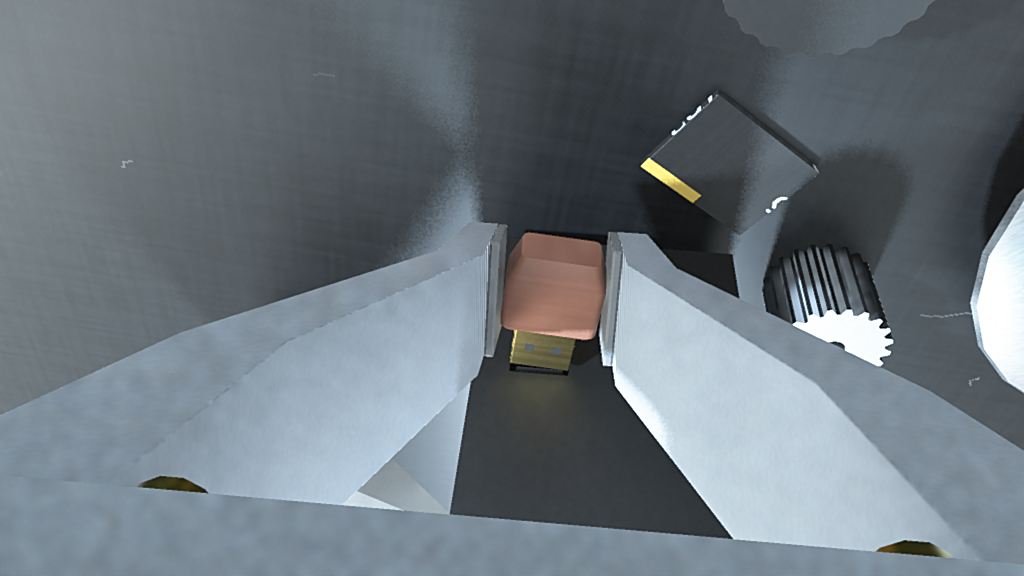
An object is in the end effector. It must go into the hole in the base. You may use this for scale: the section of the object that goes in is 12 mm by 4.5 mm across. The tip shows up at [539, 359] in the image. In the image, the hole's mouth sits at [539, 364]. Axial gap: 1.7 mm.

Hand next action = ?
Tilt the object's tail end 5° left, pivoting on its tip. Then push it straight in.
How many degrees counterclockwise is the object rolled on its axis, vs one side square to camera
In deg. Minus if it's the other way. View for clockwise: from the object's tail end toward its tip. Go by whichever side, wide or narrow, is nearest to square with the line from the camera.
5
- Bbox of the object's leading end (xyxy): [509, 346, 569, 371]
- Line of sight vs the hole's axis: 41°
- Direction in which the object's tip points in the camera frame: [-0.11, 0.71, 0.69]
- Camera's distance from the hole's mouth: 17.0 cm
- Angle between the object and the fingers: 61°
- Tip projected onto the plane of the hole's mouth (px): [539, 364]
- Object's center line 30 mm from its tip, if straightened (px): [546, 248]
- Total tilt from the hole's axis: 5°
